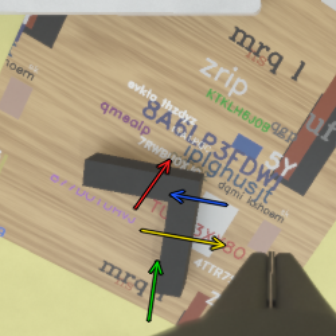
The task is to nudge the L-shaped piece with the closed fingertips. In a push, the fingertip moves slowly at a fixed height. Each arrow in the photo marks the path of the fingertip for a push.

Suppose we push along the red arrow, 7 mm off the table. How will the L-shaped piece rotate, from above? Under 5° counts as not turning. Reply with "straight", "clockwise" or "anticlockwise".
clockwise
